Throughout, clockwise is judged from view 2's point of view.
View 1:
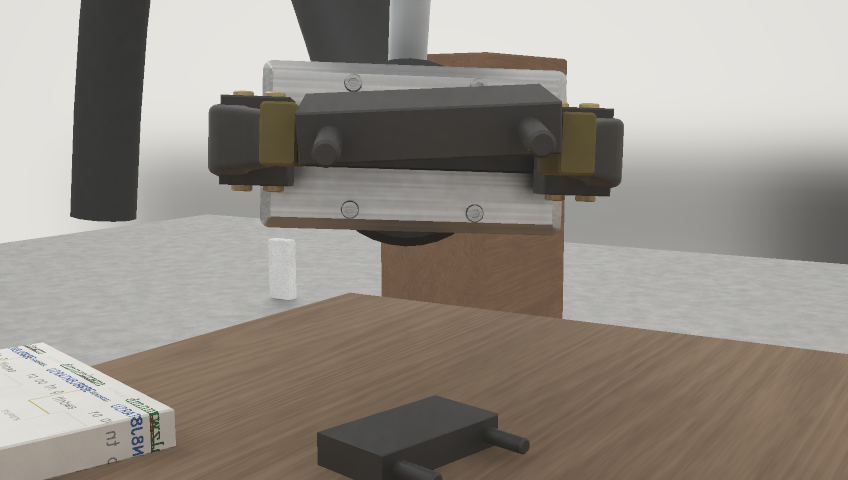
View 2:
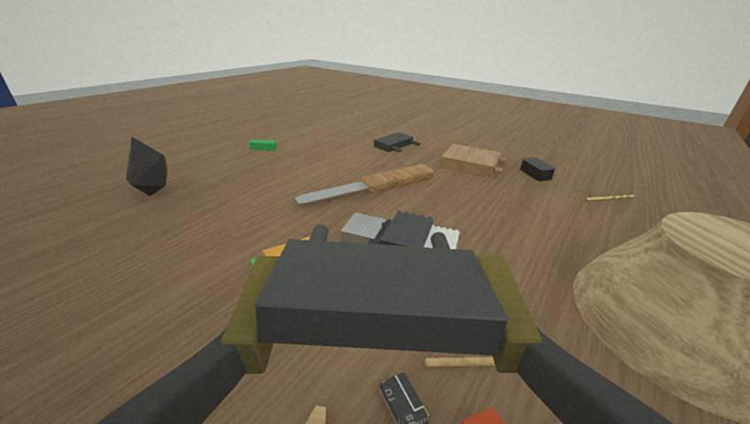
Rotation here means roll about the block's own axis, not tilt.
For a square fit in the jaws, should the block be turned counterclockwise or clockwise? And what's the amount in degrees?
counterclockwise, 4.5 degrees
